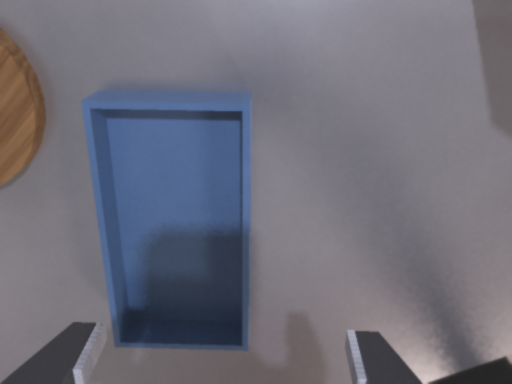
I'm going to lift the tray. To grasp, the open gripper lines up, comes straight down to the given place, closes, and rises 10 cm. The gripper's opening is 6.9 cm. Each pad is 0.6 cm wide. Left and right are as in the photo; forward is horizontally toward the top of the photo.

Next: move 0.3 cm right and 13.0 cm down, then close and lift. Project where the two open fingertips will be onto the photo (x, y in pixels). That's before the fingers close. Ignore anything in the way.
(188, 169) and (316, 173)

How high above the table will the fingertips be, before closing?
3.1 cm

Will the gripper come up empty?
Yes.

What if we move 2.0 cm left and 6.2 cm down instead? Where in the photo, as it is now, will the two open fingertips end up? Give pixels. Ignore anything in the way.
(105, 228) and (273, 233)

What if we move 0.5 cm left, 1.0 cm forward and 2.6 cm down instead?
(113, 254) and (322, 261)
